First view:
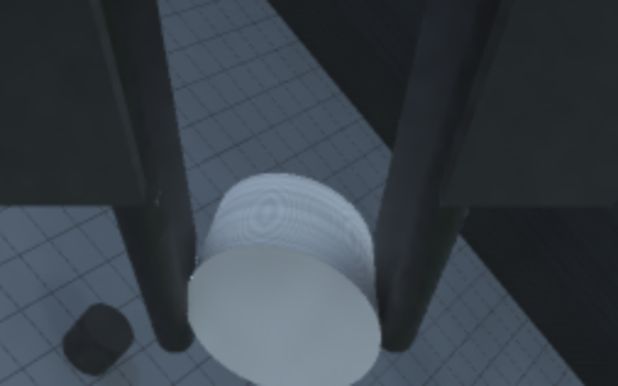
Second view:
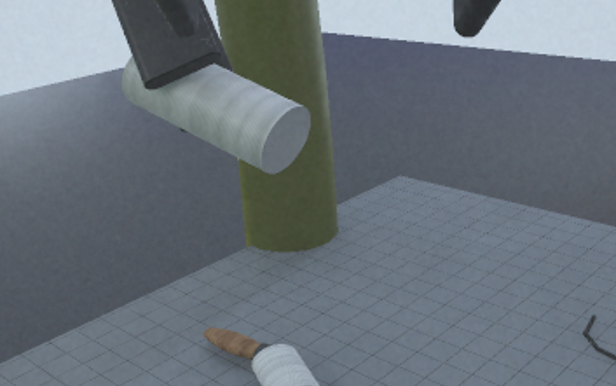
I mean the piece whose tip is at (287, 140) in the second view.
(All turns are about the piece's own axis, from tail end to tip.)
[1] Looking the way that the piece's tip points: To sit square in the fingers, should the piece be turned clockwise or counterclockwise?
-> Counterclockwise
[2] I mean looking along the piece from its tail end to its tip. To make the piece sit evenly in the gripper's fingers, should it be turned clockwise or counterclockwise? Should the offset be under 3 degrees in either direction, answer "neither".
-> Counterclockwise
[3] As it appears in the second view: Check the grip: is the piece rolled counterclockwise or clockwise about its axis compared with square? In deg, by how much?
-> 22 degrees counterclockwise
